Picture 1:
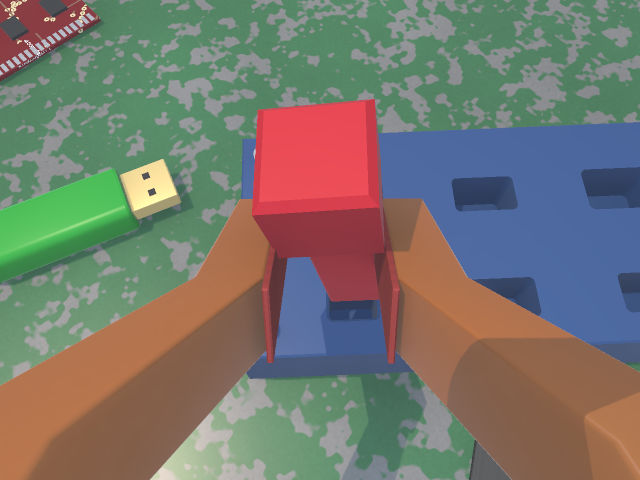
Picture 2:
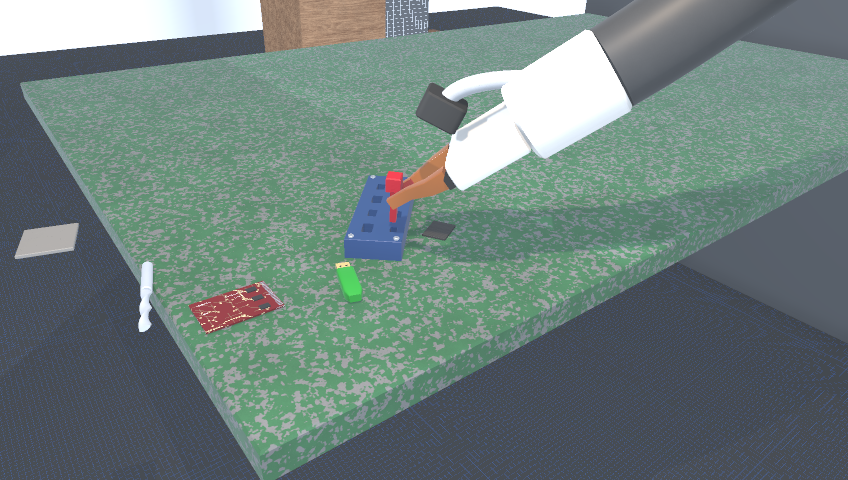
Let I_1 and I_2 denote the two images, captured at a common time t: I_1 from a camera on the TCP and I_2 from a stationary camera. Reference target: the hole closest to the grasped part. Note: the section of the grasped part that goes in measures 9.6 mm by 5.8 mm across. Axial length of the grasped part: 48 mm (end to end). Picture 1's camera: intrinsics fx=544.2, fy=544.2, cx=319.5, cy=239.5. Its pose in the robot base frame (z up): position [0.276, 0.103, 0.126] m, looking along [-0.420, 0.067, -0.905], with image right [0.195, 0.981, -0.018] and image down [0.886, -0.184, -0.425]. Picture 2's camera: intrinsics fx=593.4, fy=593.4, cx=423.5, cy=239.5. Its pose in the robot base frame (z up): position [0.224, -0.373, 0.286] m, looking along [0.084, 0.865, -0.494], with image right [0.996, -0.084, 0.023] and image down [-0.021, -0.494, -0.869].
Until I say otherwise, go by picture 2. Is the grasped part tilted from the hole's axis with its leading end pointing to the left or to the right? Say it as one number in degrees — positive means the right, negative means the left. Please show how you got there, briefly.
Leading end at (393, 219)
30 mm back along its center line: (394, 192)
If it were straight, that would be at (393, 189)
The difference has a component of 0.8 px to the right
At about 1.11 px/mm, that's 0.8 / 1.11 = 0.7 mm
Its back end leans asin(0.7 / 30) = 1° that way, so its leading end points to the left
Answer: -1
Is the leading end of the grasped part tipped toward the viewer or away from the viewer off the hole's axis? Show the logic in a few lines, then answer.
If it were straight, the grasped part would be seen about 62° from end-on
It's seen about 54° from end-on
Its back end leans 62 - 54 = 8° toward the viewer, so its leading end points away from the viewer
Answer: Away
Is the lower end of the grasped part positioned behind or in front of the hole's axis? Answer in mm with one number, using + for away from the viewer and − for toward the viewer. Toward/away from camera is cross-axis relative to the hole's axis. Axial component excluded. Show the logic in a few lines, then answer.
Picture 2: leading end at (393, 219), hole at (393, 229)
Picture 1: leading end at (355, 285), hole at (352, 304)
Let g be the gap along the axis, d the offset away from picture 2's camera, and s the offset to the right in picture 2
s ≈ -0.1 mm
In picture 2 it looks 9.3 mm out along the axis: 0.88 g + 0.48 d = 9.3
In picture 1 it looks 0.0 mm across the axis (right is positive): 0.96 d + 0.29 s = 0.0
Solving: g = 10.6 mm, d = 0.0 mm
Answer: 0.0
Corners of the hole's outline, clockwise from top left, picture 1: (328, 291), (375, 289), (378, 317), (329, 319)
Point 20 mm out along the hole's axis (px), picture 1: (357, 266)
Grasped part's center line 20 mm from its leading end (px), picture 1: (343, 246)
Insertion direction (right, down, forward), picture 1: [0.02, 0.43, 0.90]
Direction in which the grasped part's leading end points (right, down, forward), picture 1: [0.15, 0.38, 0.91]
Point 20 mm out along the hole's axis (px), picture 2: (393, 210)
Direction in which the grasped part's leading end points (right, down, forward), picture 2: [-0.05, 0.79, 0.61]
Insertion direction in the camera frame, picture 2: [-0.02, 0.87, 0.49]
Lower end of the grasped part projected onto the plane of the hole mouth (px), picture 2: (393, 229)
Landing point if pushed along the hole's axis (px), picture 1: (353, 303)
